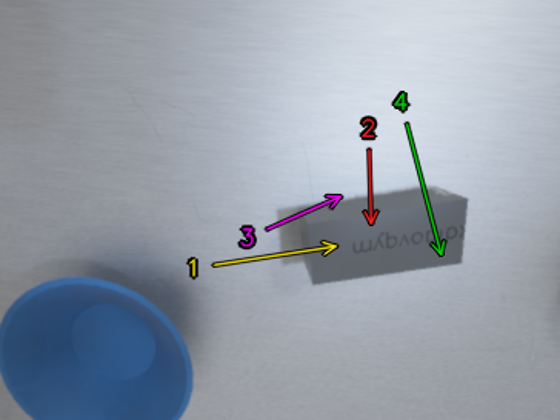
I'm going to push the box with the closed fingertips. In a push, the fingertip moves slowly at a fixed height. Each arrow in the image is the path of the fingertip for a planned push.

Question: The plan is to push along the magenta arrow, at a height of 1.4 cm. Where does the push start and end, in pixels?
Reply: From (267, 229) to (340, 196)

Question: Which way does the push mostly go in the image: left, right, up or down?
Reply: right

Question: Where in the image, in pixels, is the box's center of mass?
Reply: (375, 234)

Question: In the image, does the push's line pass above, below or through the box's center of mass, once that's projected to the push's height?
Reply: Above it

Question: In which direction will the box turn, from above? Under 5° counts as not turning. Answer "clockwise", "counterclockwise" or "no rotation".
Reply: clockwise
